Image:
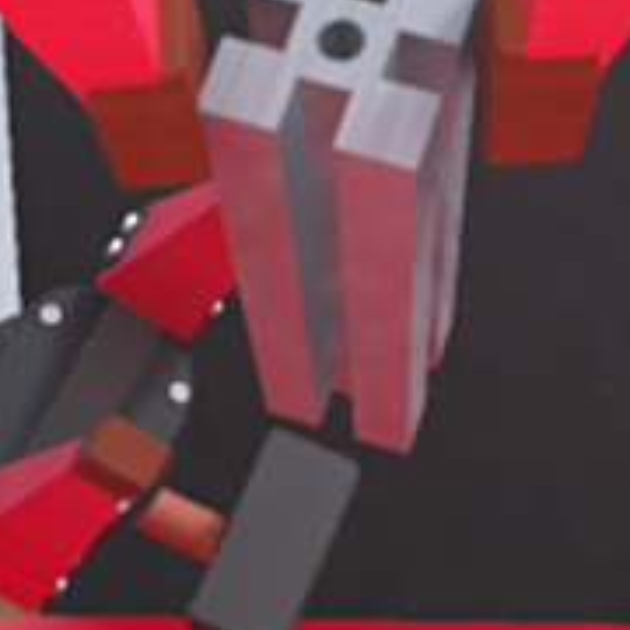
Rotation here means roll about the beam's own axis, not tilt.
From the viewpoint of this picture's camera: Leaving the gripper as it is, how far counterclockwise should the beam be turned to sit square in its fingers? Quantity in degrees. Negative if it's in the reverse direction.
21
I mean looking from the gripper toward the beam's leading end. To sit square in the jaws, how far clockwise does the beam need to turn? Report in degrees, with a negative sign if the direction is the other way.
-21
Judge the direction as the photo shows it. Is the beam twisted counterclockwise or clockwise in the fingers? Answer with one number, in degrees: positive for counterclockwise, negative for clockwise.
-21
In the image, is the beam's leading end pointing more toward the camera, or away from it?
away
